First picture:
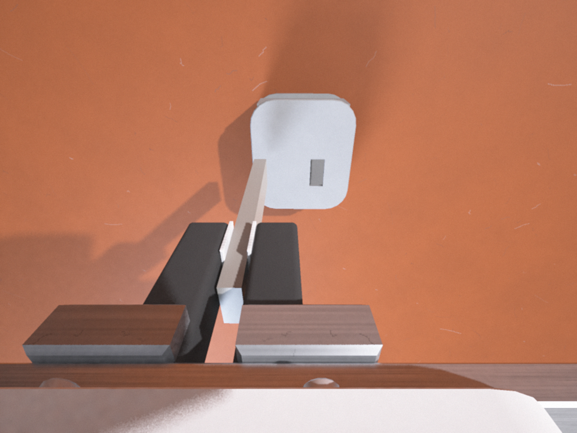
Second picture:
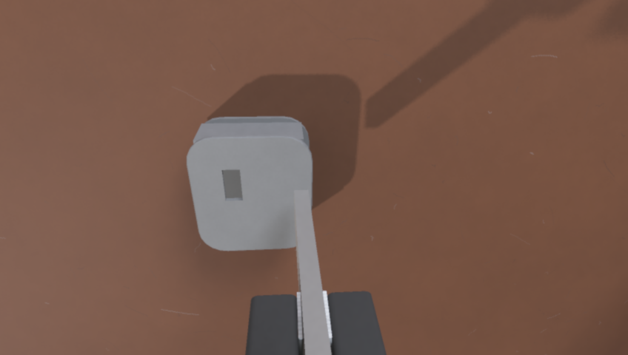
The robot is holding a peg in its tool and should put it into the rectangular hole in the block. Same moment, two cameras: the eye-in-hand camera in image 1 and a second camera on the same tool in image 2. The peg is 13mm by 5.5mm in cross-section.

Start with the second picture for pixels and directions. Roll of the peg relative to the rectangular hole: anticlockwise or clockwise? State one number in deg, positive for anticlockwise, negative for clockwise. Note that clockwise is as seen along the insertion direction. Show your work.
Across its leading end, its midline runs from [294, 204] to [308, 204]
Matched to the rectangular hole, that would run from [294, 204] to [308, 204]
So it's rolled about 0°
Final answer: 0
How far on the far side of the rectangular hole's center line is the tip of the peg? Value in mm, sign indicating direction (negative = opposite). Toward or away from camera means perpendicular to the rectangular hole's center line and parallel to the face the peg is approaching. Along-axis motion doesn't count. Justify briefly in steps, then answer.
The second picture: leading end at [301, 204], rectangular hole at [232, 185]
The first picture: leading end at [261, 172], rectangular hole at [316, 173]
Let g be the gap along the axis, d the offset away from the second picture's camera, and s the offset to the right in the second picture
s ≈ 27.5 mm
In the second picture it looks 2.0 mm out along the axis: 0.52 g + 0.84 d - 0.15 s = 2.0
In the first picture it looks -6.6 mm out along the axis: 0.39 g - 0.86 d - 0.33 s = -6.6
Solving: g = 9.5 mm, d = 1.4 mm
Final answer: 1.4
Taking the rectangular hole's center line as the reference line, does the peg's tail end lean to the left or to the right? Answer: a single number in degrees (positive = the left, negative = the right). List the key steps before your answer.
Leading end at [301, 204]
50 mm back along its center line: [310, 298]
If it were straight, that would be at [310, 304]
The difference has a component of 0.8 px to the left
At about 3.6 px/mm, that's 0.8 / 3.6 = 0.2 mm
Its tail end leans asin(0.2 / 50) = 0° that way
Final answer: 0
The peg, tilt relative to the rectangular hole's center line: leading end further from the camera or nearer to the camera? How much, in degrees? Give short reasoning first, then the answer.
If it were straight, the peg would be seen about 34° from end-on
It's seen about 31° from end-on
Its tail end leans 34 - 31 = 3° nearer to the camera, so its leading end points further from the camera
Final answer: 3° further
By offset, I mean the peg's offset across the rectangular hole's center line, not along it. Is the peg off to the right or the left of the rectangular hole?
It's off to the right.
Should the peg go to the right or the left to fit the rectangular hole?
It should go to the left.
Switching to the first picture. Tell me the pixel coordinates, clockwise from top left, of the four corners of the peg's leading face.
[254, 159], [266, 159], [267, 184], [255, 184]
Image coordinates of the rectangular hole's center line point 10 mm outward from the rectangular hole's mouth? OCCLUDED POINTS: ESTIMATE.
[318, 181]
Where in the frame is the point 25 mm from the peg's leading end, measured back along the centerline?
[255, 199]
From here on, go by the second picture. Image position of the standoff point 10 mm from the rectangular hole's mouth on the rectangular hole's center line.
[229, 199]
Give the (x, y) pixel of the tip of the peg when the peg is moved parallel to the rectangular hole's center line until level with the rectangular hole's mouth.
[300, 192]
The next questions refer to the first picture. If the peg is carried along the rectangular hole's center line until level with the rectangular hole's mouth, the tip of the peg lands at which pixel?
[262, 165]
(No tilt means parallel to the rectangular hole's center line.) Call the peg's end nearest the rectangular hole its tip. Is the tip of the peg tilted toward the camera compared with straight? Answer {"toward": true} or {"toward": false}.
{"toward": true}
